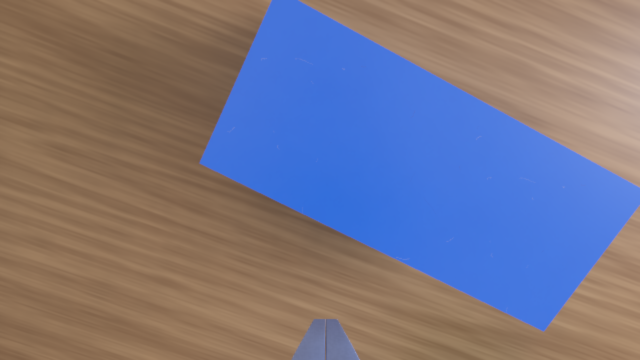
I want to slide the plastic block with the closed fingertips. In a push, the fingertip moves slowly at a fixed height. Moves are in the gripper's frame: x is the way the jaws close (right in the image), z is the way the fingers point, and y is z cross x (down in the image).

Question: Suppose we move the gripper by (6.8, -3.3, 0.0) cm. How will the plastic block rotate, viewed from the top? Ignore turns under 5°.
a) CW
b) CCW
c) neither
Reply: b

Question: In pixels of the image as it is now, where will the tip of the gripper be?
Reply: (587, 219)

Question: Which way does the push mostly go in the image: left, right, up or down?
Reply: right

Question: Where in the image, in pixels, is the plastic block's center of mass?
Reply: (403, 157)

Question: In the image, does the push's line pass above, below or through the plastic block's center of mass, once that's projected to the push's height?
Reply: Below it

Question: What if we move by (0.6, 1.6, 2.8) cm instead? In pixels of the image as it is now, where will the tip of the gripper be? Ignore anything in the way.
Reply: (343, 319)

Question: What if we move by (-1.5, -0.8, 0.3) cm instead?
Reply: (273, 297)

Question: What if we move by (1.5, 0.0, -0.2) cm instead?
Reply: (379, 332)

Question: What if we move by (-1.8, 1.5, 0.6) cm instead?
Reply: (267, 357)

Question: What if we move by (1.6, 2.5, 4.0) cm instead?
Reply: (366, 322)

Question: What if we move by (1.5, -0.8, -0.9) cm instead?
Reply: (383, 320)
